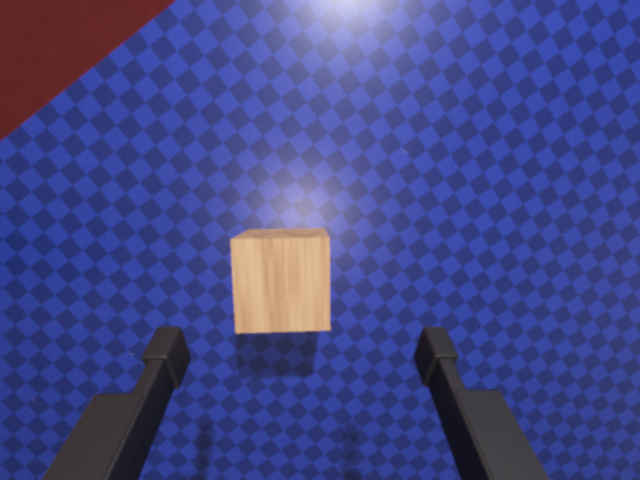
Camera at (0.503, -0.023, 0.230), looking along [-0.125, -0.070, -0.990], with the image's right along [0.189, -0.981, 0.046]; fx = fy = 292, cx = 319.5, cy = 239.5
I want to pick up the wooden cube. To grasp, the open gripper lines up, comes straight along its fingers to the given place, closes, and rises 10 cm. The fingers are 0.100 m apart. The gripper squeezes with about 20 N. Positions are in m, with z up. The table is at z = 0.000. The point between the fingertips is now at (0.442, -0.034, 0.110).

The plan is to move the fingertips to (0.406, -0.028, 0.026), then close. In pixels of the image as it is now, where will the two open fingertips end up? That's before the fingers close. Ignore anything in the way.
(219, 331) and (355, 331)

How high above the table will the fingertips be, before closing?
0.026 m

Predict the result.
The fingers miss it, and close on air.
